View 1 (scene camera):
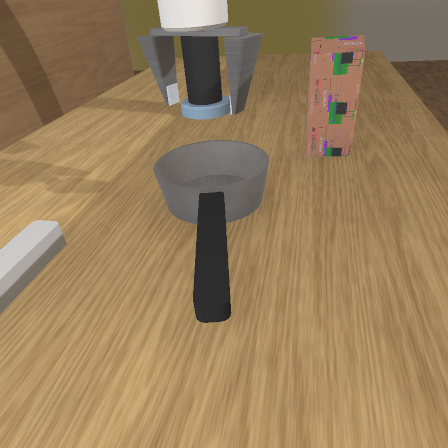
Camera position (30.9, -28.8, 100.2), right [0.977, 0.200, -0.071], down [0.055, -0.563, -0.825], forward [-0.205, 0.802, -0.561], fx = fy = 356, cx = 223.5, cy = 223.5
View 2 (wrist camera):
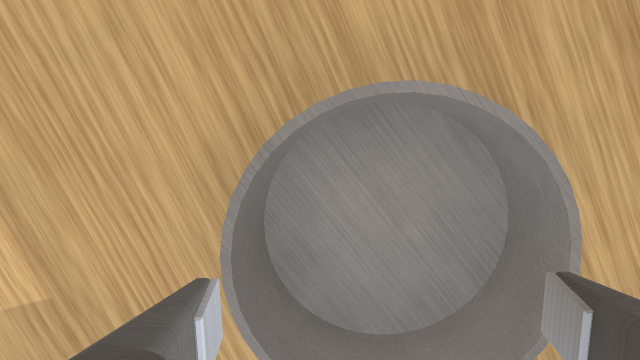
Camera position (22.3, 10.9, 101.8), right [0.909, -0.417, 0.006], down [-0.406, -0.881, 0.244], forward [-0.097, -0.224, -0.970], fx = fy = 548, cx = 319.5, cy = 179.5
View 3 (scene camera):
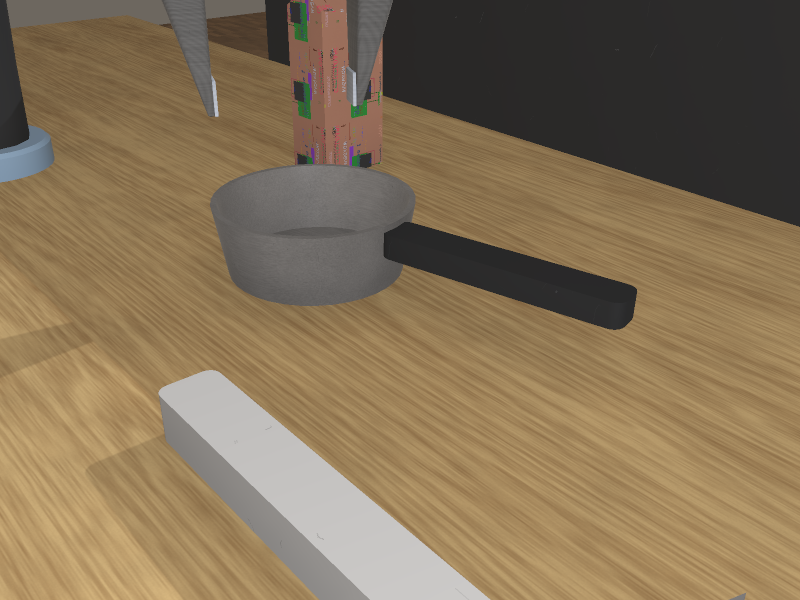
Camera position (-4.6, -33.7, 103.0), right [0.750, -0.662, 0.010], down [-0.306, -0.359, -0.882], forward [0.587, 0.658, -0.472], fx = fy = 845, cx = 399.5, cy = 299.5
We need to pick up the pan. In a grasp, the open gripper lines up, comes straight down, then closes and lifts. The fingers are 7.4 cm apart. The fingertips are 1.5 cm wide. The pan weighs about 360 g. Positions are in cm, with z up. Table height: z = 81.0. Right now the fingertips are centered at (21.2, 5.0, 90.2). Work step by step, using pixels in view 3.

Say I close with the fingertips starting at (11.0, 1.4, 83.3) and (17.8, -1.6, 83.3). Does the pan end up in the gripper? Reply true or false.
Open fingertips: (163, 298) and (311, 278)
Their height above the table: 2.3 cm
Way in: a finger hits the pan at (315, 237).
Answer: false
